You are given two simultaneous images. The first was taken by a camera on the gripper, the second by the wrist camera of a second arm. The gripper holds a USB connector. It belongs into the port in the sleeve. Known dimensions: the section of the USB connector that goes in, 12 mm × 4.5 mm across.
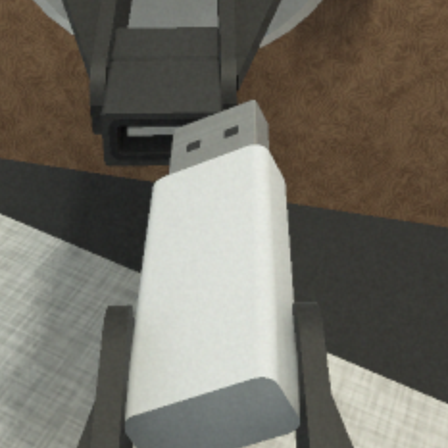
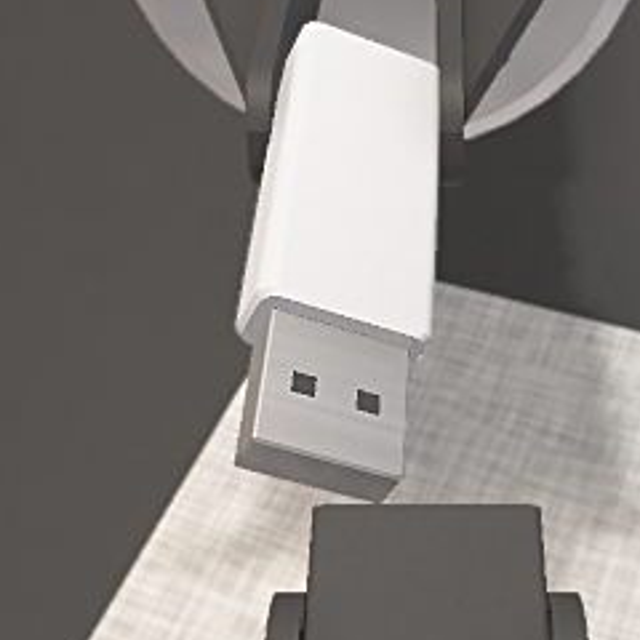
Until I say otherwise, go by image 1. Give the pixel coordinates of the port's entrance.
(162, 139)

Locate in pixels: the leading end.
(220, 126)

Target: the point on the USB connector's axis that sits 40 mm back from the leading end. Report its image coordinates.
(212, 374)

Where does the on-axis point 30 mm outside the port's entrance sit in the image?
(151, 312)

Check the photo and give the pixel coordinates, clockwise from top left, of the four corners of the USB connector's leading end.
(172, 129), (254, 98), (268, 124), (187, 154)

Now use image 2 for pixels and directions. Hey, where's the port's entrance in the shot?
(426, 537)

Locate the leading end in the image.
(318, 474)

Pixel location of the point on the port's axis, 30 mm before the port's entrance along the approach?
(426, 243)

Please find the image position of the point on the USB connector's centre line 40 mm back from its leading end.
(359, 105)

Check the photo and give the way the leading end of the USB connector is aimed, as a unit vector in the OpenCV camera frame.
[-0.04, 0.70, -0.72]

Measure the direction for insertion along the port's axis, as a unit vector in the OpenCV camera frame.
[0.00, 0.67, -0.75]

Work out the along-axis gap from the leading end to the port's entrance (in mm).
2.7 mm

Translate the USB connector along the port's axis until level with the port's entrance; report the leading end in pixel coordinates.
(315, 507)

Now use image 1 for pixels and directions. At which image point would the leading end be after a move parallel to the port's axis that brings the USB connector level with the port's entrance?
(220, 114)

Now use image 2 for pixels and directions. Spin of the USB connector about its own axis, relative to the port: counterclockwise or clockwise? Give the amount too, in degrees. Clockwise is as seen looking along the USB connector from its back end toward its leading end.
counterclockwise, 24.6 degrees

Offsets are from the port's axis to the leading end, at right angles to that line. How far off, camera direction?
3.8 mm too close to the camera.

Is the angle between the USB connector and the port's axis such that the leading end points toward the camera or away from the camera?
away

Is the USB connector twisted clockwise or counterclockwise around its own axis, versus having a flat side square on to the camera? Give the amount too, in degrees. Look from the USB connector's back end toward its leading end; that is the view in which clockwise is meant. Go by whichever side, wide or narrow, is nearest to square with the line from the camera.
counterclockwise, 17.8 degrees

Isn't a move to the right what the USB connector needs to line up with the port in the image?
Yes

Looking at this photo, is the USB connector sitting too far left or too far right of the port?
It's sitting too far left.

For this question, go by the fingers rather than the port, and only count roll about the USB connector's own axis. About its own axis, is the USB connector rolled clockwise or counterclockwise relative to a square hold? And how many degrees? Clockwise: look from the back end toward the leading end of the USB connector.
counterclockwise, 24.6 degrees

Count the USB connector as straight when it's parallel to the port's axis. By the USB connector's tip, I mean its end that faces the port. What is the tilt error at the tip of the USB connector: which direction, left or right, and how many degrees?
Left, 1.9°
